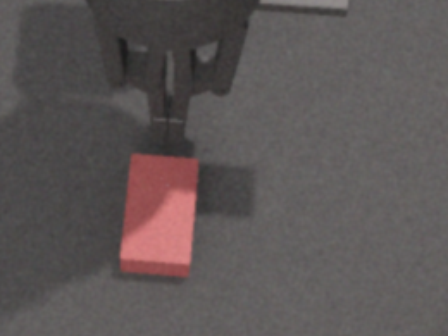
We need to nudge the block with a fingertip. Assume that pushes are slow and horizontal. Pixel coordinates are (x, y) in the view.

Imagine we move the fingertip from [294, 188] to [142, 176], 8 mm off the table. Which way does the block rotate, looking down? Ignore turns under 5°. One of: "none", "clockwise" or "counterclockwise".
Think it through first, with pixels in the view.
In the view, it goes mostly left.
The center of mass is at [160, 215].
The push's line passes above the center of mass.
Pushing left, above the center of mass, turns it counterclockwise.
Answer: counterclockwise
